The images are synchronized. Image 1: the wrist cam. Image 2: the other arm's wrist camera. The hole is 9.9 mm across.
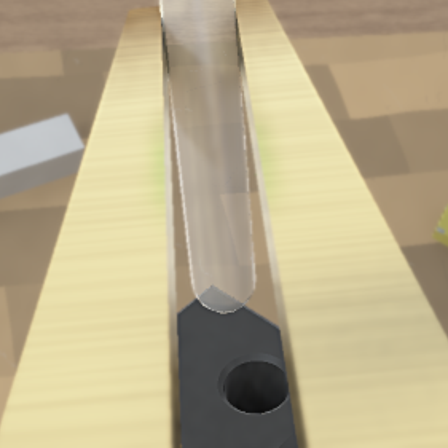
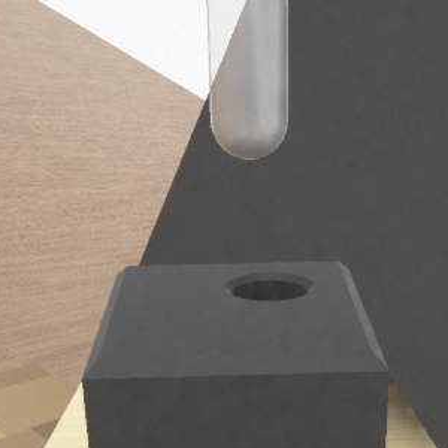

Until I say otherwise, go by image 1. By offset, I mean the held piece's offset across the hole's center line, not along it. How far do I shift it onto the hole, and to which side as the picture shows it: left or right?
3.3 mm to the right
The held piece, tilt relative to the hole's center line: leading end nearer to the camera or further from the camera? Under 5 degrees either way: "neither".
neither
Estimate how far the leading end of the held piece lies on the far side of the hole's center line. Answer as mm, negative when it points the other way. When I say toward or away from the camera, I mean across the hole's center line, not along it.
-0.2
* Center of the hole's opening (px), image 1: (255, 382)
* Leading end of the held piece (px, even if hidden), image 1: (225, 302)
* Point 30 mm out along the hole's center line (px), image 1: (243, 225)
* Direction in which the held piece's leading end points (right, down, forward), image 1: [0.08, 0.88, 0.47]
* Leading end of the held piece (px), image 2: (250, 158)
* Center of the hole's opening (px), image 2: (269, 286)
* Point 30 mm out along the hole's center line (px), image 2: (266, 33)
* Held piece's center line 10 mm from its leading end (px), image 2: (248, 68)
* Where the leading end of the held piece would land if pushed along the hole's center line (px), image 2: (252, 293)
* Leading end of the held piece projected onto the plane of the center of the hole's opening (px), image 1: (233, 385)
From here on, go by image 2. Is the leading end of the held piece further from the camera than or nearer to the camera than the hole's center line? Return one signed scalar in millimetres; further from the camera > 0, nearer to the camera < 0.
-2.6
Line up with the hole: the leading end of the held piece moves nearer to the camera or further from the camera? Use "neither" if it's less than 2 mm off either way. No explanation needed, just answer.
Further
